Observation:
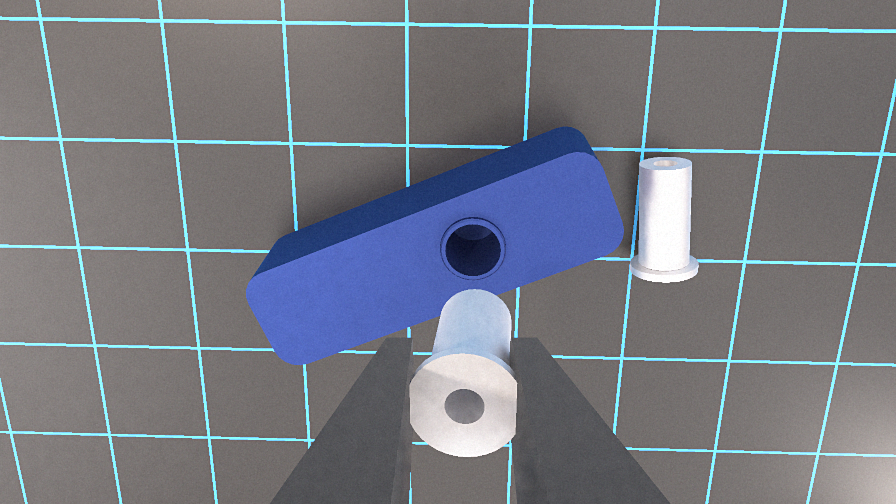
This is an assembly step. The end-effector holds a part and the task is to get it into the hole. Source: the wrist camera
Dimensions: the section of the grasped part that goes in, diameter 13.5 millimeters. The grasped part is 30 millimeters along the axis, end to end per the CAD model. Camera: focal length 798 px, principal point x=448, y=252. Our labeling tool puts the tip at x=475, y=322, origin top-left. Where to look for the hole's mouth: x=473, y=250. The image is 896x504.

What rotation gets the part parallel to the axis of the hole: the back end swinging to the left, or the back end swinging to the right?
Right

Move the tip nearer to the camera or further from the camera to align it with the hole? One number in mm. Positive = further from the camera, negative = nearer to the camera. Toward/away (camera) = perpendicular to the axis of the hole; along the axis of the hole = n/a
4.3

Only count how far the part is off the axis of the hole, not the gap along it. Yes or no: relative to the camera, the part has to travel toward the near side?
No

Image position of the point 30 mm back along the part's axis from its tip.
x=464, y=406

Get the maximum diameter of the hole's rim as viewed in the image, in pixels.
56 px

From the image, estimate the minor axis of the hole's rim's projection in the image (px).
52 px

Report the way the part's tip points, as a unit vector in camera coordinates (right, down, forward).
[0.09, -0.35, 0.93]

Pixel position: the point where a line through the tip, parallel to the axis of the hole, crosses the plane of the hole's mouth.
x=475, y=234

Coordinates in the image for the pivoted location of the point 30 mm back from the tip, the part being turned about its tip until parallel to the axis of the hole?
x=476, y=408
